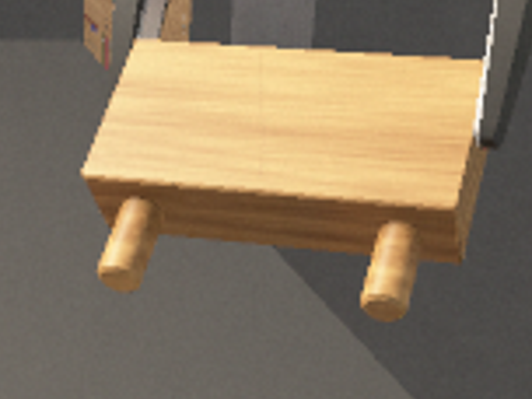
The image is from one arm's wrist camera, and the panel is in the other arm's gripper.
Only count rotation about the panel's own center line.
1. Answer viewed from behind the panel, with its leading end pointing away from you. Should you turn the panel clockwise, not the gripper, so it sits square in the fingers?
yes
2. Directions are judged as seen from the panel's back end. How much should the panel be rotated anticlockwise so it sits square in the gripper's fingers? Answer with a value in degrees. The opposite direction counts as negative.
-6
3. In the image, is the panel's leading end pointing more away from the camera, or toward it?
toward
